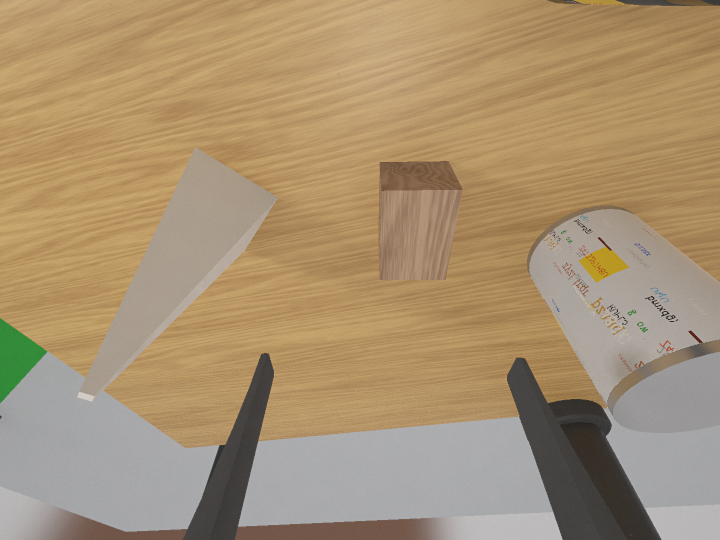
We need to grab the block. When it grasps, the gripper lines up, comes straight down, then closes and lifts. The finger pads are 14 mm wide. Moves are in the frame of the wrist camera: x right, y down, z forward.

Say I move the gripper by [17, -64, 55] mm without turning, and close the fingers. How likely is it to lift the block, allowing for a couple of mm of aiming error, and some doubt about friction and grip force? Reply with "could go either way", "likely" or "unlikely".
could go either way

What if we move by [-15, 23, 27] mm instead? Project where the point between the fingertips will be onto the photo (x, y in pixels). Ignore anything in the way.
[352, 398]

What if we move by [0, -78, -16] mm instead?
[395, 130]

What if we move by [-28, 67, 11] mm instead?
[318, 525]

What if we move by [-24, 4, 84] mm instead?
[339, 331]
